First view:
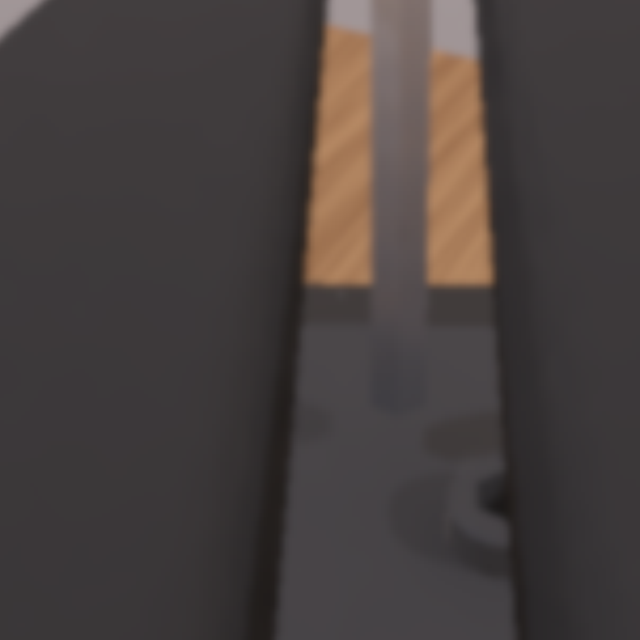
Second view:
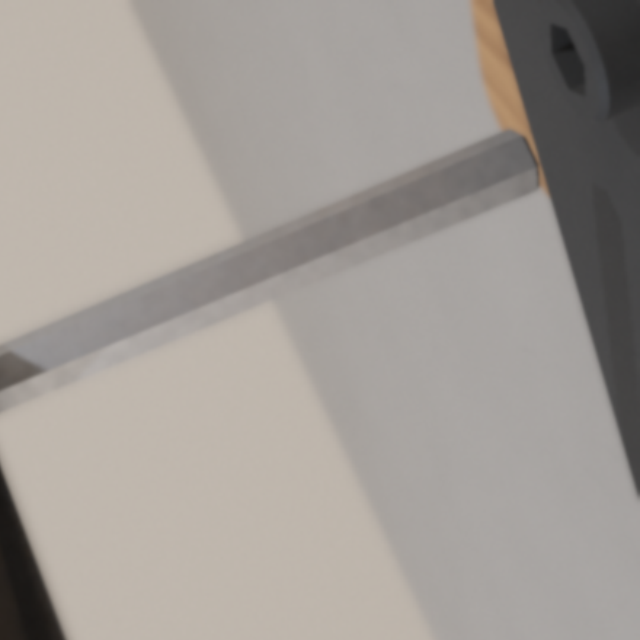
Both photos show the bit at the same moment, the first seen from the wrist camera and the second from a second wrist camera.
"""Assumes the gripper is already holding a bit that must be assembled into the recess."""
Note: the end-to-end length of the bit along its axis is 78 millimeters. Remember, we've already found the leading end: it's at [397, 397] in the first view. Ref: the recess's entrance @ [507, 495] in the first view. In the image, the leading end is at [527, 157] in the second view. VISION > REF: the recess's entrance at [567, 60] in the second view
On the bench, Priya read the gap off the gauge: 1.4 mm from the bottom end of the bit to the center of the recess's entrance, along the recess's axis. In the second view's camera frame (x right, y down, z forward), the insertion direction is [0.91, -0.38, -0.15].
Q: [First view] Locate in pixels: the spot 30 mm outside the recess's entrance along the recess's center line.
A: [524, 107]
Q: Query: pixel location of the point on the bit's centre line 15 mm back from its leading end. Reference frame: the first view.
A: [399, 220]
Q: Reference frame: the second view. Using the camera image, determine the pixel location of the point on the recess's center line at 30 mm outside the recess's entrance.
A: [84, 266]
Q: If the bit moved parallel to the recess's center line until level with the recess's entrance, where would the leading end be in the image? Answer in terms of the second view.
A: [549, 148]
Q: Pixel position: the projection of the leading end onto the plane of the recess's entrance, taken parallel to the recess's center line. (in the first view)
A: [397, 414]
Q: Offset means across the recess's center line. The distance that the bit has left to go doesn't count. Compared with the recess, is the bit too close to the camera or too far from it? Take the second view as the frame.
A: Too far
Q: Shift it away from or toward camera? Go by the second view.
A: Toward
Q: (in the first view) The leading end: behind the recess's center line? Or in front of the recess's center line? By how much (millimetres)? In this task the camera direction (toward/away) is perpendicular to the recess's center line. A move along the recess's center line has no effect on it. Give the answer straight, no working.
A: Behind, 7.6 mm
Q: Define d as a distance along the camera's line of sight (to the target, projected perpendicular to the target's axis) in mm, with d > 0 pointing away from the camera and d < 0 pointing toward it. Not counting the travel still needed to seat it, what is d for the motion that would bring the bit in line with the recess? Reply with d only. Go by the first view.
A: -7.6
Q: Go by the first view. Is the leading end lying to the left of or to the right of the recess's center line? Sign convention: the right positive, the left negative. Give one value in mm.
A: -7.7
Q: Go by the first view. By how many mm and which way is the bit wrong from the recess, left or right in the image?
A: 7.7 mm left
